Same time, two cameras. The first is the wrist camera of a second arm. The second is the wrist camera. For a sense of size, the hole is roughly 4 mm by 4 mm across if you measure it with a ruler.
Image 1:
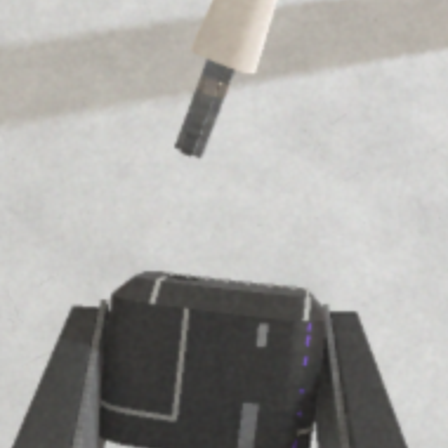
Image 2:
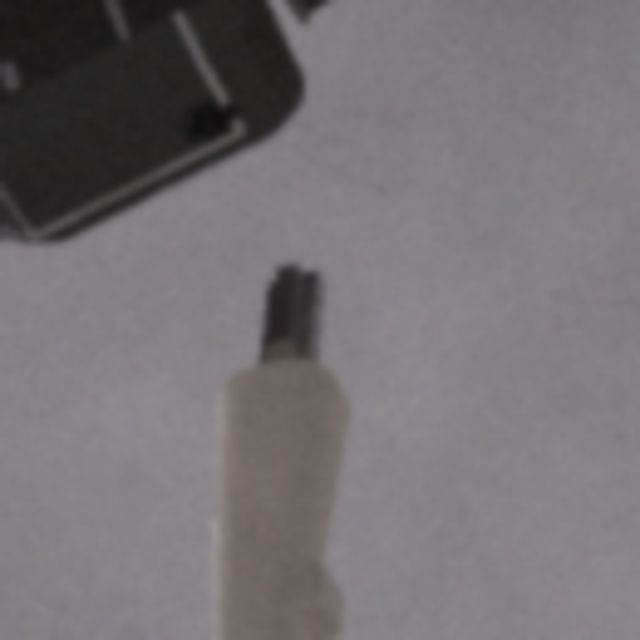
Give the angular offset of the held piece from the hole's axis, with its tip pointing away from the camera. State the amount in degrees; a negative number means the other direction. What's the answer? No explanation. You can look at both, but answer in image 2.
+15
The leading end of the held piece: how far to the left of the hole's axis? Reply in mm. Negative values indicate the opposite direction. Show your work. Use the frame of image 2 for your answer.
Tip at (296,282), hole at (210,122)
Gap along the axis ≈ 15.1 mm
Pushed straight in, it lands at (230,126)
Its miss has a component of 17.0 px to the right
Scale that way ≈ 14.39 px/mm
Offset = 17.0 / 14.39 = 1.2 mm
Final answer: -1.2
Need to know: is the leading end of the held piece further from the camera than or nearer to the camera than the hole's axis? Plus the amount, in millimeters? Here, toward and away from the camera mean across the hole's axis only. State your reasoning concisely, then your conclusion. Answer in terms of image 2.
Image 2: tip at (296,282), hole at (210,122)
Image 1: tip at (188,152), hole at (181,277)
Let g be the gap along the axis, d the offset away from image 2's camera, and s the offset to the right in image 2
s ≈ 1.2 mm
In image 2 it looks 11.9 mm out along the axis: 0.73 g + 0.68 d = 11.9
In image 1 it looks 15.1 mm out along the axis: 0.99 g + 0.1 d + 0.03 s = 15.1
Solving: g = 15.1 mm, d = 1.3 mm
Final answer: 1.3 mm further
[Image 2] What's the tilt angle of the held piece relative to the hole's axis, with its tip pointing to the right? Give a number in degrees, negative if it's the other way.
+18
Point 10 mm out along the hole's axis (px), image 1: (191,194)
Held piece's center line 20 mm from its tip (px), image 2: (275,496)
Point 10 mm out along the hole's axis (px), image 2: (253,225)
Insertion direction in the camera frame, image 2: [-0.30, -0.78, 0.55]
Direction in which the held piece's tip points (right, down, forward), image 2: [0.08, -0.72, 0.69]
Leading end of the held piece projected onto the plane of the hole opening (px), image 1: (174,275)
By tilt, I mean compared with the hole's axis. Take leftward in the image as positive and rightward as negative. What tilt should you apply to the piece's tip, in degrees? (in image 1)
-14°
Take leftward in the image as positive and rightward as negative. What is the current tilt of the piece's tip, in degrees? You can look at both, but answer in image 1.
14°
